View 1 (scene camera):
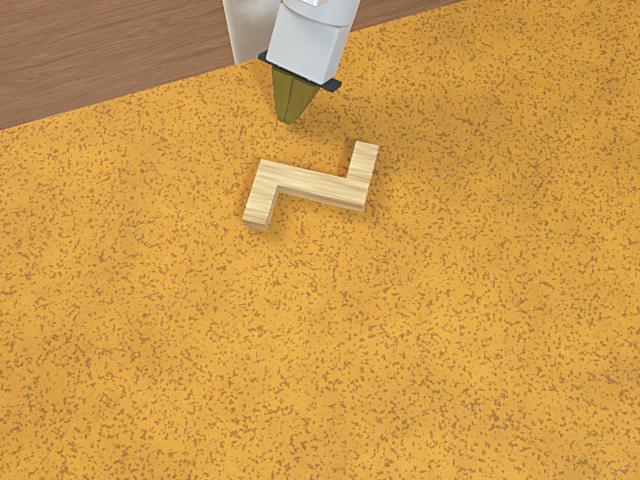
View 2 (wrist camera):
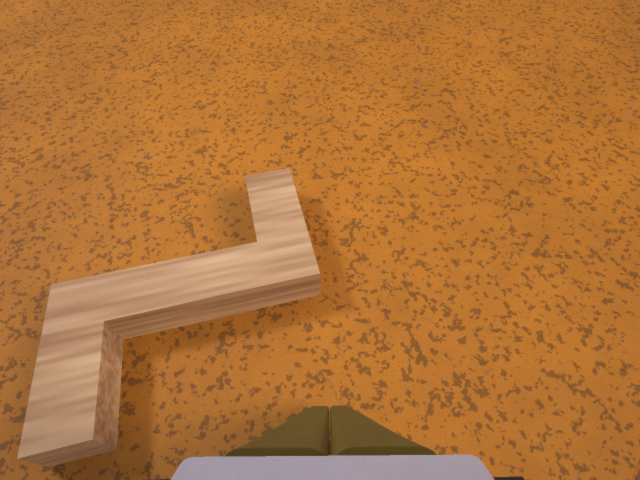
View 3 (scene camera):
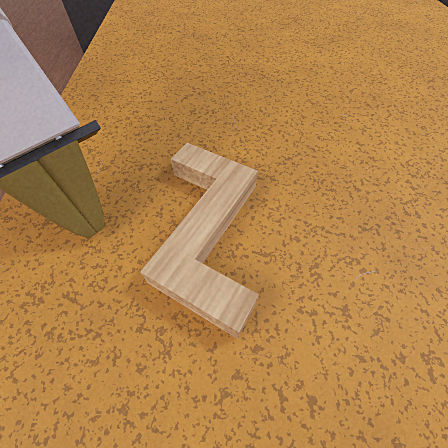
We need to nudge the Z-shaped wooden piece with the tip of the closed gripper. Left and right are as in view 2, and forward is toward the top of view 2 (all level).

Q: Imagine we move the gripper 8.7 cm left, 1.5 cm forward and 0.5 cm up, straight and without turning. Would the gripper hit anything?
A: Yes.

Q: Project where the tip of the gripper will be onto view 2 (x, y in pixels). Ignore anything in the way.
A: [103, 369]

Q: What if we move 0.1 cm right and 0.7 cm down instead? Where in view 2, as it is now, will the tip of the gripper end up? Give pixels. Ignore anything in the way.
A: [332, 418]

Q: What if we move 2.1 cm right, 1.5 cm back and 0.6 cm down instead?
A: [388, 461]

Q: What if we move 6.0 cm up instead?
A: [328, 351]

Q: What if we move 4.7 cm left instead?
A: [202, 414]

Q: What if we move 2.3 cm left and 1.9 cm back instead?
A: [263, 474]
